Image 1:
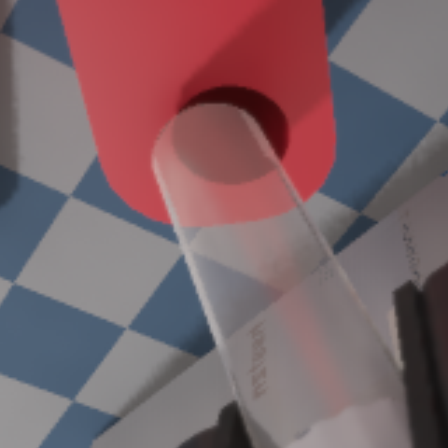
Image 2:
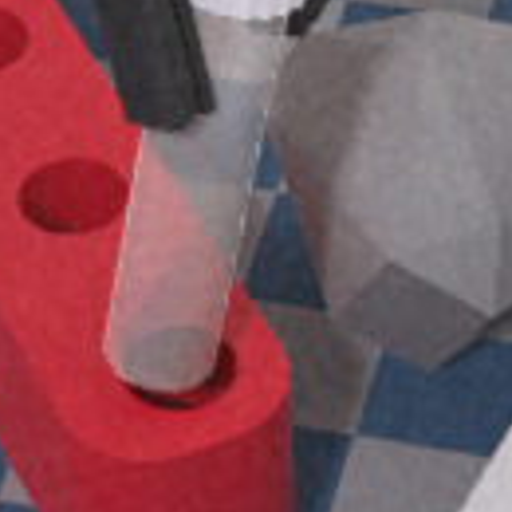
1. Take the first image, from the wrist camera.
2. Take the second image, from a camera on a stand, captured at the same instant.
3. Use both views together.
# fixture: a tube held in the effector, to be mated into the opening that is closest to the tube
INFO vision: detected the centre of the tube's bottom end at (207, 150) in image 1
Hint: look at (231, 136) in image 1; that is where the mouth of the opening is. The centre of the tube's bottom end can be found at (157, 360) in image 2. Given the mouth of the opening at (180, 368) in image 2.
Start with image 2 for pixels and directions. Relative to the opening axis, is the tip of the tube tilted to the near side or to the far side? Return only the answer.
near side
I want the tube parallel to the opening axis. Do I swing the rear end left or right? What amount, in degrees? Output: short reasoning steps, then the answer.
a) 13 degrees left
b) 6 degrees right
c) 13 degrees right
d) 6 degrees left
Tip at (157, 360)
50 mm back along its center line: (224, 21)
If it were straight, that would be at (131, 53)
The difference has a component of 95.4 px right
At about 8.71 px/mm, that's 95.4 / 8.71 = 11.0 mm
Its rear end leans asin(11.0 / 50) = 13° that way, so its tip points left
Answer: a
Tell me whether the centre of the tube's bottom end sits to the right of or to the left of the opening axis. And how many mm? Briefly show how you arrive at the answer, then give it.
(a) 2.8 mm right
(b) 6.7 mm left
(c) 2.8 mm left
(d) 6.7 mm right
Tip at (157, 360), opening at (180, 368)
Gap along the axis ≈ 2.7 mm
Pushed straight in, it lands at (158, 375)
Its miss has a component of 21.8 px left
Scale that way ≈ 7.85 px/mm
Offset = 21.8 / 7.85 = 2.8 mm
Answer: c
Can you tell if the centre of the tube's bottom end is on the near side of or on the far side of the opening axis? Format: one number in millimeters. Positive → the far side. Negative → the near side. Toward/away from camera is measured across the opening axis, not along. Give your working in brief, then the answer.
Image 2: tip at (157, 360), opening at (180, 368)
Image 1: tip at (207, 150), opening at (231, 136)
Let g be the gap along the axis, d the offset away from image 2's camera, and s the offset to the right in image 2
s ≈ -2.8 mm
In image 2 it looks 1.2 mm out along the axis: 0.69 g + 0.72 d = 1.2
In image 1 it looks 1.8 mm out along the axis: 0.54 g - 0.82 d + 0.17 s = 1.8
Solving: g = 2.7 mm, d = -1.0 mm
Answer: -1.0
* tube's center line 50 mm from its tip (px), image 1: (339, 431)
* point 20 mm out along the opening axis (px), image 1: (230, 234)
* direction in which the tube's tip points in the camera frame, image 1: [-0.33, -0.48, 0.81]
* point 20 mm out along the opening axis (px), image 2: (171, 254)
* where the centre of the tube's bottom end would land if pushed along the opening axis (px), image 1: (208, 139)
